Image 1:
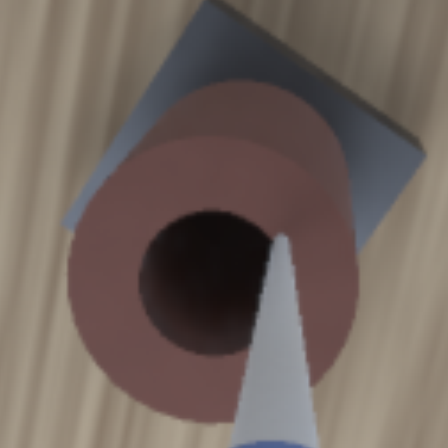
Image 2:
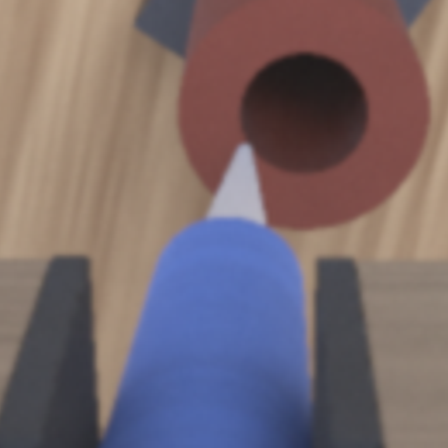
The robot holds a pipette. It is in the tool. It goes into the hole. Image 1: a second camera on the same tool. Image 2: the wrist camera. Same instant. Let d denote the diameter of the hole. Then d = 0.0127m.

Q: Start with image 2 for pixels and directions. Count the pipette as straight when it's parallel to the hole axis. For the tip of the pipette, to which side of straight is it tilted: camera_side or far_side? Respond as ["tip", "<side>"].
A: ["tip", "far_side"]
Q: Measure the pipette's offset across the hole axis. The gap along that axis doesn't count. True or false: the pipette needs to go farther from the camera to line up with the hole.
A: False
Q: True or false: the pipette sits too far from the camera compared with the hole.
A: True
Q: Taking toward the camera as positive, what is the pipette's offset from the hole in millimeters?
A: -3.5 mm
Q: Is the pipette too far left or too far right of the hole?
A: left
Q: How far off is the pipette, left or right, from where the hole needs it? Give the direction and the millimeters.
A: 6.0 mm left
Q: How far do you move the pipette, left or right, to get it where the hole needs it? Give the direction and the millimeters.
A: 6.0 mm right
